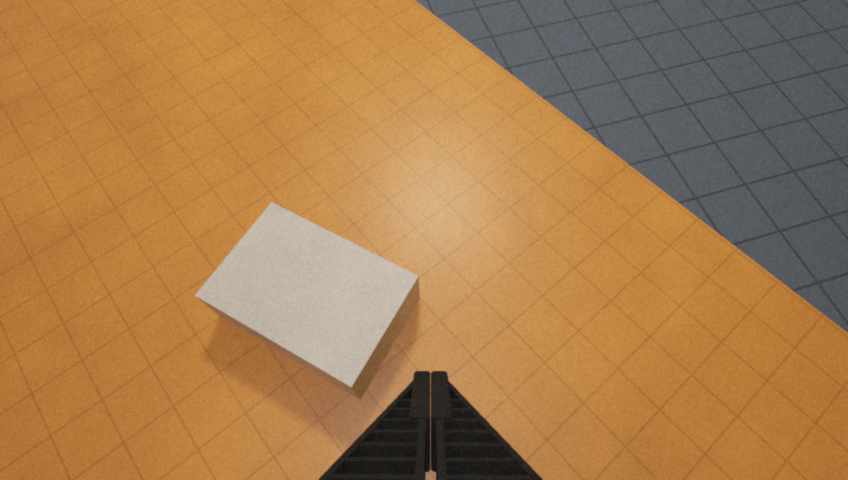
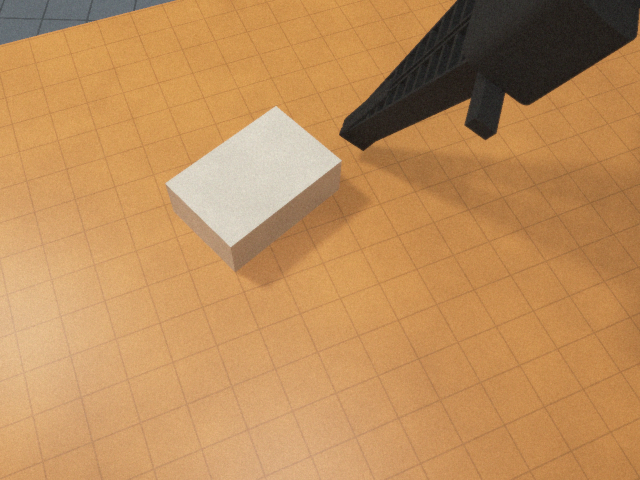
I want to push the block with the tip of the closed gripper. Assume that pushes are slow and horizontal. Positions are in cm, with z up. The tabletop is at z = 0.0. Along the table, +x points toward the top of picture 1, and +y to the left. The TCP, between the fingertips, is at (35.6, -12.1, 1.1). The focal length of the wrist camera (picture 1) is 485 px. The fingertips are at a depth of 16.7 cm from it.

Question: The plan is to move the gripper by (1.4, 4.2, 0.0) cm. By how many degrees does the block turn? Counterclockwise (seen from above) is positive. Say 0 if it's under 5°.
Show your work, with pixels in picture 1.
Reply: The push goes from (430, 392) to (313, 352).
In picture 1, it goes mostly left.
The center of mass is at (314, 297).
The push's line passes below the center of mass.
Pushing left, below the center of mass, turns it clockwise.
Answer: -23

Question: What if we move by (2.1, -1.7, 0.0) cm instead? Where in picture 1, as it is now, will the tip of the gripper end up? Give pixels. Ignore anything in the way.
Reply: (477, 332)

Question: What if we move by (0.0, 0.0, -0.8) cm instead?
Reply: (430, 397)

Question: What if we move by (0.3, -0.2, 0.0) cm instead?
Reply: (436, 384)

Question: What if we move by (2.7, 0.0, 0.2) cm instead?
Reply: (430, 316)
